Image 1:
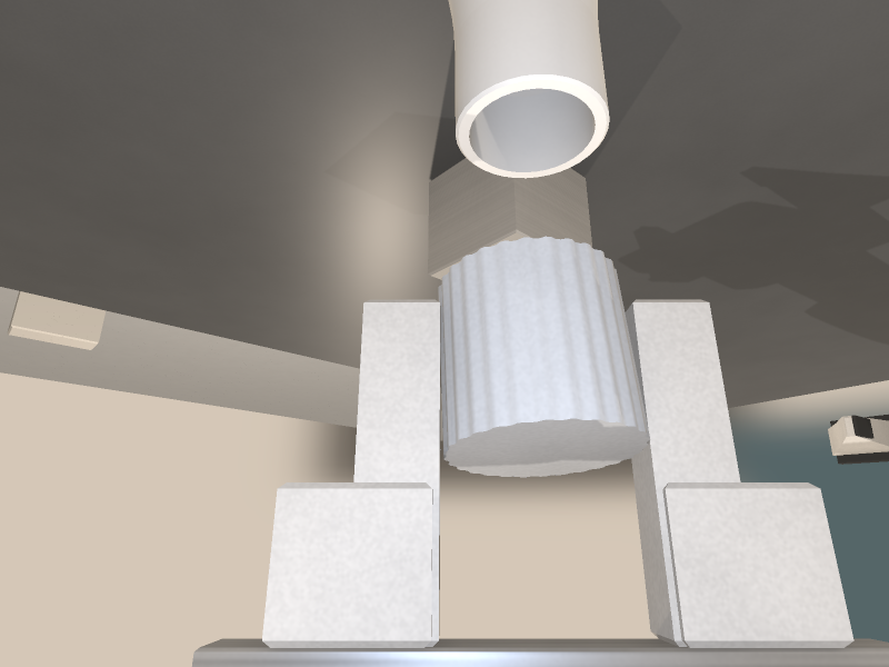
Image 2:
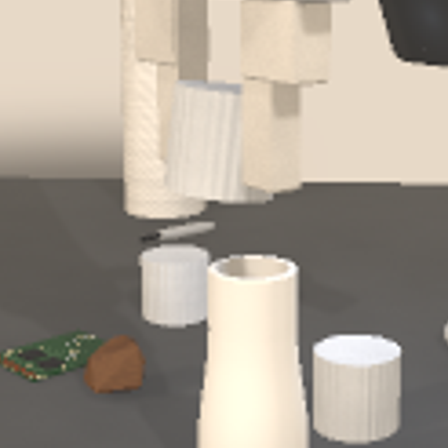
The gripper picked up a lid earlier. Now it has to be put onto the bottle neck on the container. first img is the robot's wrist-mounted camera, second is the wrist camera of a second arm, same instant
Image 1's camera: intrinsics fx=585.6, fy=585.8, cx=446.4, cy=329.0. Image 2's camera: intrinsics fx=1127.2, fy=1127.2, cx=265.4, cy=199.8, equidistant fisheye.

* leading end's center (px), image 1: (526, 290)
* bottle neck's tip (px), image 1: (531, 134)
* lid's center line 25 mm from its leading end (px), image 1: (541, 422)
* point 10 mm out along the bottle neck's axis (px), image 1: (534, 182)
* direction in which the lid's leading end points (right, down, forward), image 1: [-0.03, -0.88, 0.46]
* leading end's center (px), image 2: (218, 190)
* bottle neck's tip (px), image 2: (252, 267)
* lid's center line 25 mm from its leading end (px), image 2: (228, 105)
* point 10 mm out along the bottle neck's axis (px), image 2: (252, 235)
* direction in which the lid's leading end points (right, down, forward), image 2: [-0.11, 0.98, 0.19]
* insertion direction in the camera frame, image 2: [0.00, 0.97, 0.23]
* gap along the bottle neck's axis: 25 mm
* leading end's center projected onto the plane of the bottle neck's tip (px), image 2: (219, 273)
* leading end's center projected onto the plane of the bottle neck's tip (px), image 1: (520, 173)

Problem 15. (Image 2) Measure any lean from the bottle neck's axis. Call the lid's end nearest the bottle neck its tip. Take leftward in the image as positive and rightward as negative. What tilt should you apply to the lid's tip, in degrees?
-7°

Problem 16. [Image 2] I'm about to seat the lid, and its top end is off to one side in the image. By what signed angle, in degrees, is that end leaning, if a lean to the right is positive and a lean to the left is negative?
7°

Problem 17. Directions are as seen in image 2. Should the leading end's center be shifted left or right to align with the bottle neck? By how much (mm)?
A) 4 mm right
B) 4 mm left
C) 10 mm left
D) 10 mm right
D

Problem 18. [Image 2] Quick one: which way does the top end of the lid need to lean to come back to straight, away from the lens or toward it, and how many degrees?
Toward the lens, 2°

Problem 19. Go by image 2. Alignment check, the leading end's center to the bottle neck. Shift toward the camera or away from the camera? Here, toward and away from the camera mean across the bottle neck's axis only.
away

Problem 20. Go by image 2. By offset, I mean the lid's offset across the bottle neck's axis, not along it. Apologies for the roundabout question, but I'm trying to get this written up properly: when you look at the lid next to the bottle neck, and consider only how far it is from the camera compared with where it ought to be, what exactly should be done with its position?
Move it farther from the camera

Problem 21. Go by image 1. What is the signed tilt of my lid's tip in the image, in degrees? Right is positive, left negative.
-3°

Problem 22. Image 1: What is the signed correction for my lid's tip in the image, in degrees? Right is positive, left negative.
3°
